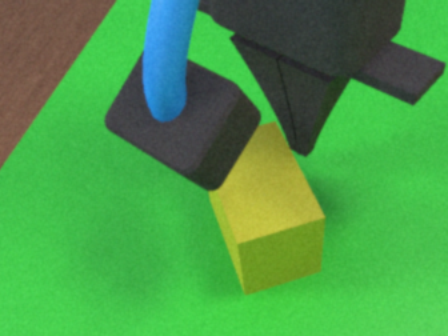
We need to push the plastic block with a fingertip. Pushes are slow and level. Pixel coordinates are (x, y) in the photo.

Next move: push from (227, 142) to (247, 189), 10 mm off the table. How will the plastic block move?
It slides along with almost no turn.
